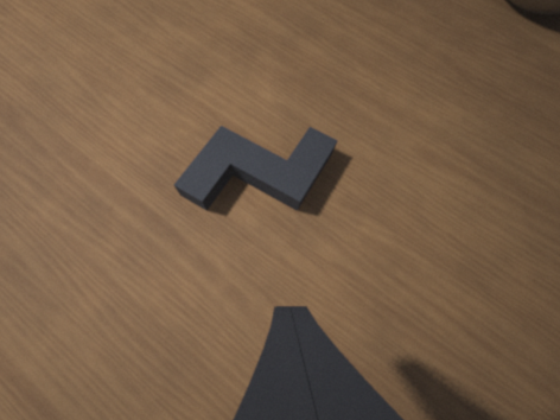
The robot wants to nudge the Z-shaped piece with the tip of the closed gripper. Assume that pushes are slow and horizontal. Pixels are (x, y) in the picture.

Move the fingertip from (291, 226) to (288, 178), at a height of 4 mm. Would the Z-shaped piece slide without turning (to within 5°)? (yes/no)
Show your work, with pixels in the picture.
In the picture, it goes mostly up.
The center of mass is at (259, 168).
The push's line passes right of the center of mass.
Pushing up, right of the center of mass, turns it counterclockwise.
Answer: no
